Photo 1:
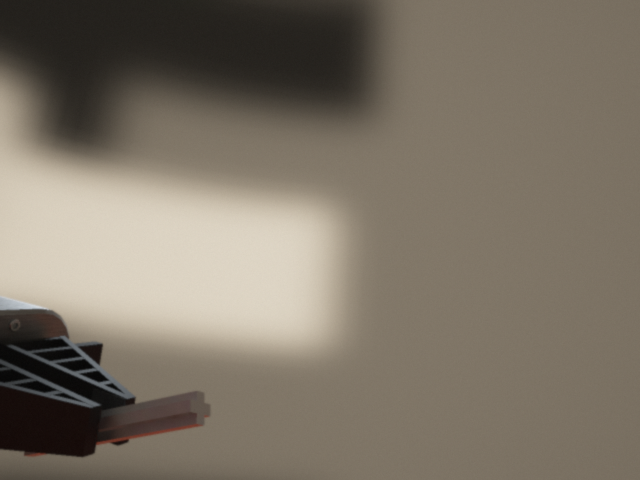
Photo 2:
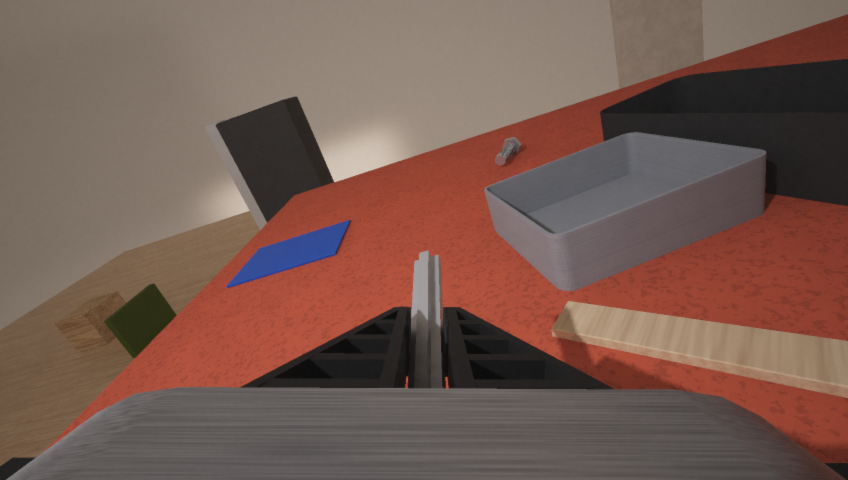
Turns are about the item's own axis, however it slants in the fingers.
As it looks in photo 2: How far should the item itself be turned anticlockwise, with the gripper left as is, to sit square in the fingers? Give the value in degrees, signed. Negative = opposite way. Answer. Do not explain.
-18
